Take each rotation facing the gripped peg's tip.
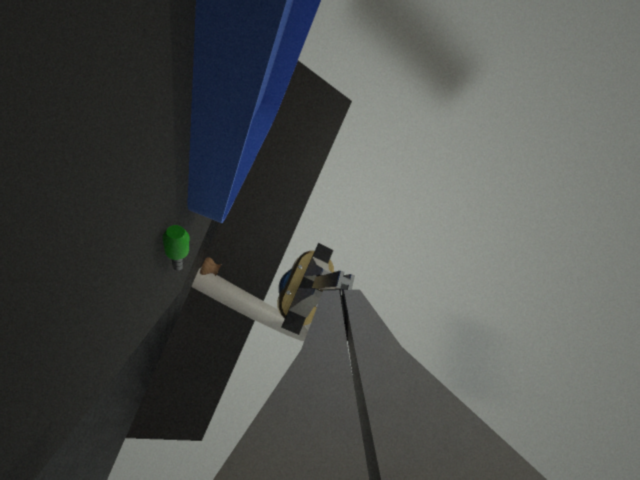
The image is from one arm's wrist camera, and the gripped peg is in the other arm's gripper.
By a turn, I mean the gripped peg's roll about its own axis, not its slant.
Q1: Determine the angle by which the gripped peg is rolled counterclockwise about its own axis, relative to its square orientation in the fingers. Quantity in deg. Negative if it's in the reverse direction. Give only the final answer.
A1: +7

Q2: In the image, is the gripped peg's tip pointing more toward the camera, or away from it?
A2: toward
